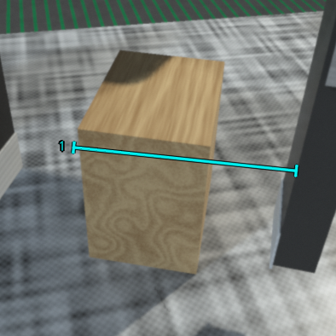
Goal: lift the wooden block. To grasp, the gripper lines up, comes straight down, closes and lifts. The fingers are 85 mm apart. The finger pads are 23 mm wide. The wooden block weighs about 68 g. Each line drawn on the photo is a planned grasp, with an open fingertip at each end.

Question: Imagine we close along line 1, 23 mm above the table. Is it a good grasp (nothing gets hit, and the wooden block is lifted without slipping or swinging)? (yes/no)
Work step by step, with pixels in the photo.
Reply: Open fingertips: (73, 147) and (296, 170)
Way in: clear.
The fingers overlap it by 34 mm from their tips.
Width at the pads: 39 mm
Once gripped, the pads press on it head-on.
Weight: about 68 g
Center of mass: (157, 159), 8 mm horizontally from the middle of where it's gripped
The pads can hold that.
Answer: yes
